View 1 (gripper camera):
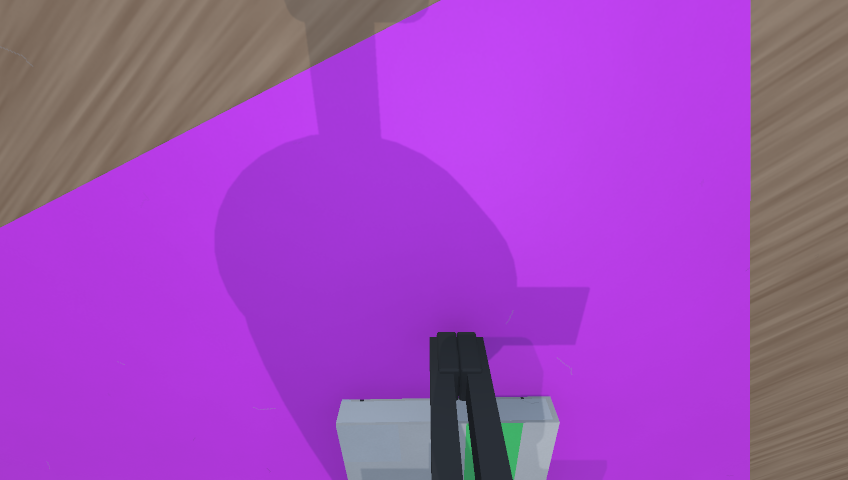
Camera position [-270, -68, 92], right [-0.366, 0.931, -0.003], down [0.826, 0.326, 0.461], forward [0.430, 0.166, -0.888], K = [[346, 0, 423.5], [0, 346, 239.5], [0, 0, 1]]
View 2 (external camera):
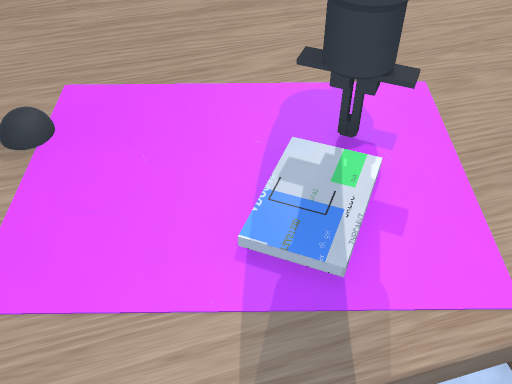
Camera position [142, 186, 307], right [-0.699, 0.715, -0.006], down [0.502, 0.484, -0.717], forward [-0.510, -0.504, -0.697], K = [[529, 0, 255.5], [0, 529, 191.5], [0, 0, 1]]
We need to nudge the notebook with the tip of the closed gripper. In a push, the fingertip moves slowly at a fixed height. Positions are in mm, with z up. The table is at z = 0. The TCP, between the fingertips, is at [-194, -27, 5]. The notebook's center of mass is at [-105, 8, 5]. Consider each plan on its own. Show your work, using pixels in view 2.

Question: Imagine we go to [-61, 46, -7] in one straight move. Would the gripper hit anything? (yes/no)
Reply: Path of the gripper's tip: [347, 132] to [315, 267]
Height above the table: 5 mm to -7 mm
After 25 mm, a finger hits the notebook at [348, 149].
Answer: yes

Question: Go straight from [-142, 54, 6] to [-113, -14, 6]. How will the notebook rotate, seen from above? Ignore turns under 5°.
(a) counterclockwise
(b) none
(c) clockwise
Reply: Center of mass: [315, 198]
Path: [389, 203] to [301, 181]
Looking along the push, its line passes 16 mm right of the center of mass.
Pushing on the right turns it counterclockwise.
Answer: a

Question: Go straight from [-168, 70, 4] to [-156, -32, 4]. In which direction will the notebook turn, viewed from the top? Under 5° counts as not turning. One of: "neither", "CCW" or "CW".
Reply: Center of mass: [315, 198]
Path: [423, 198] to [317, 149]
Looking along the push, its line passes 55 mm right of the center of mass.
Pushing on the right turns it counterclockwise.
Answer: CCW

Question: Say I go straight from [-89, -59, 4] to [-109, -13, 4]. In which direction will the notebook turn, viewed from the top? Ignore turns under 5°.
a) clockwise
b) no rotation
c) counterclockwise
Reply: Center of mass: [315, 198]
Path: [242, 171] to [298, 185]
Looking along the push, its line passes 11 mm left of the center of mass.
Pushing on the left turns it clockwise.
Answer: a

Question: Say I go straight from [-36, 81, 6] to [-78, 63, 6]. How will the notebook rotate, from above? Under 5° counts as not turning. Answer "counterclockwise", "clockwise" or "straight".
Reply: Center of mass: [315, 198]
Path: [333, 304] to [349, 254]
Looking along the push, its line passes 39 mm right of the center of mass.
Pushing on the right turns it counterclockwise.
Answer: counterclockwise
